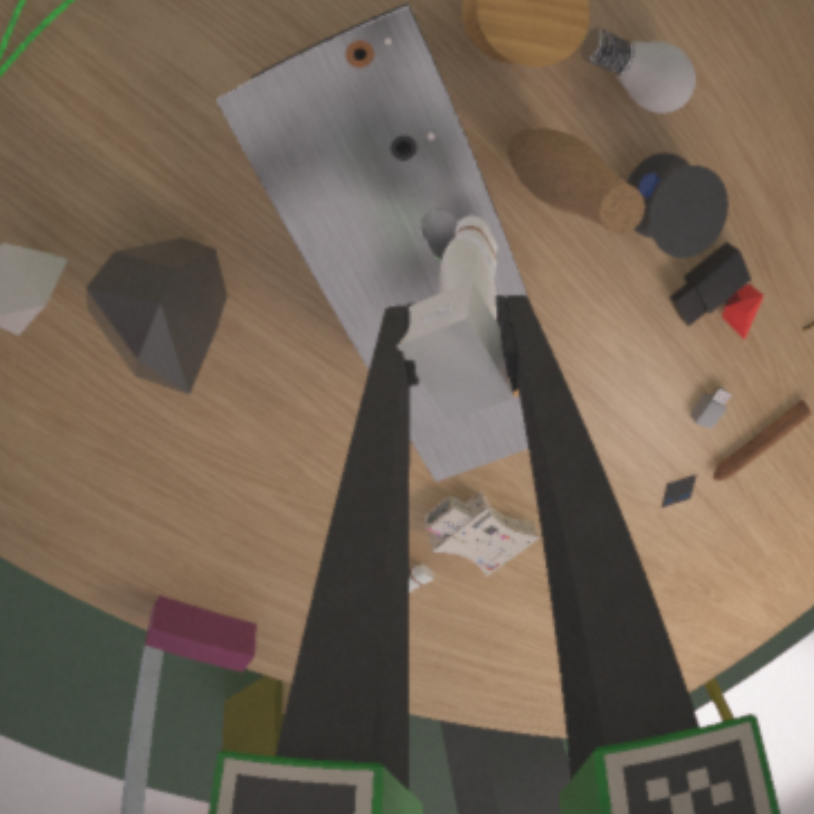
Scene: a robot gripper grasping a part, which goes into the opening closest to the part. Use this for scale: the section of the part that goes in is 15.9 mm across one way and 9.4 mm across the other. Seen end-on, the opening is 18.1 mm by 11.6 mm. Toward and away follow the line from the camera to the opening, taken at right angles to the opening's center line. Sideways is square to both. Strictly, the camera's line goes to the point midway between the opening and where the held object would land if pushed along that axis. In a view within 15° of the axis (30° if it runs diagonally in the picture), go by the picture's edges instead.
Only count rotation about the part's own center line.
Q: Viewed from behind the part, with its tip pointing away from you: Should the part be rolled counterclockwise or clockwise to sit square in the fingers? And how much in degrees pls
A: Clockwise, 23°
